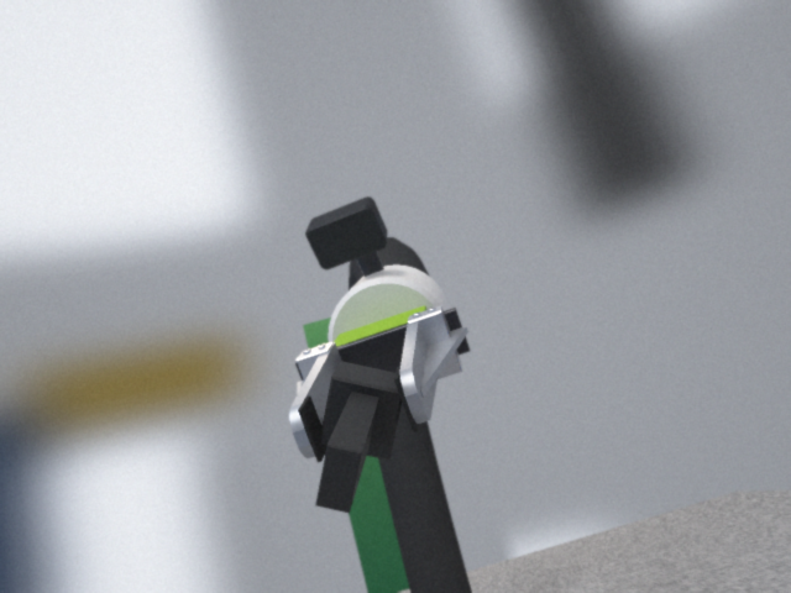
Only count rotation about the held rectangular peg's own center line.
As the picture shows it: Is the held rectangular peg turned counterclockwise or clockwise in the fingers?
clockwise

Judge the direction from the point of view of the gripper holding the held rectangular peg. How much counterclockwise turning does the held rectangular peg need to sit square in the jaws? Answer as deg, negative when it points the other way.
-31

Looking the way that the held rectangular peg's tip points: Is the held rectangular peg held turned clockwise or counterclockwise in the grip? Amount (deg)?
counterclockwise, 31°
